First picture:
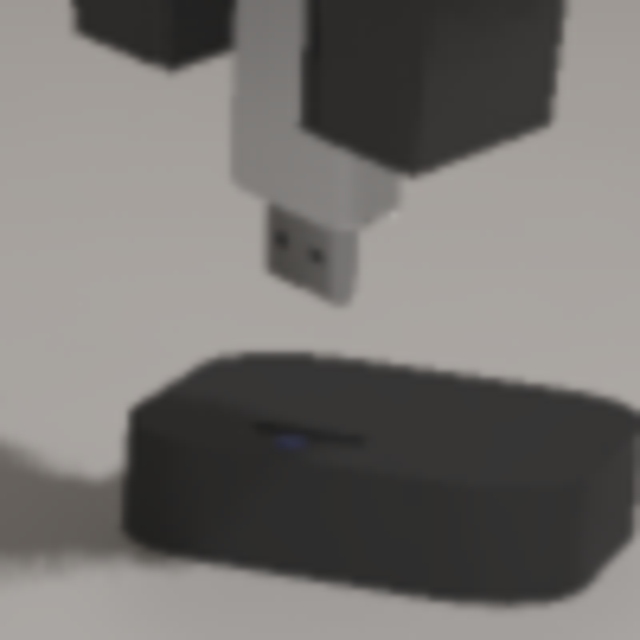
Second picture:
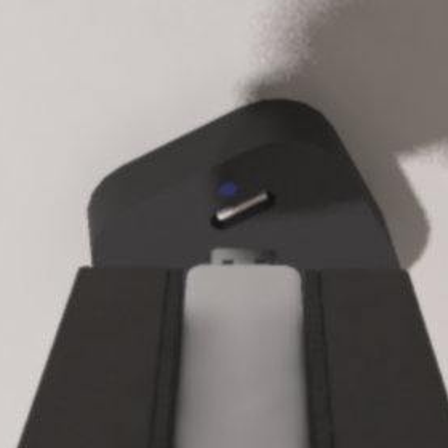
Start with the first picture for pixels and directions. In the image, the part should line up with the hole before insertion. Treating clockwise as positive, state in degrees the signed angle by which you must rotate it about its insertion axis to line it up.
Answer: -28°

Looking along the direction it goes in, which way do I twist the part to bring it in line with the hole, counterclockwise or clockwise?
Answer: Twist it 28° counterclockwise.

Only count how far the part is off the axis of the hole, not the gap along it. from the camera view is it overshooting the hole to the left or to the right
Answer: to the left

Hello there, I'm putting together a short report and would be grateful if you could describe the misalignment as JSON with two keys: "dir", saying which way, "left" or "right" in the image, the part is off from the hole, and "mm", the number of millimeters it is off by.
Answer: {"dir": "left", "mm": 0.8}

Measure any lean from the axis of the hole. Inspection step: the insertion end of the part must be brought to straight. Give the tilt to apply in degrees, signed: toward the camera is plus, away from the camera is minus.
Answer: 14°

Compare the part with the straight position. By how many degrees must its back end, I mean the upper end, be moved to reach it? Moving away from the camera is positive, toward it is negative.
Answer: +14°

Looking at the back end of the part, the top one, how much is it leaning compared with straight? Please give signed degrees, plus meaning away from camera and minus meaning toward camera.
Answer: -14°

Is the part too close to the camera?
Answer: Yes.
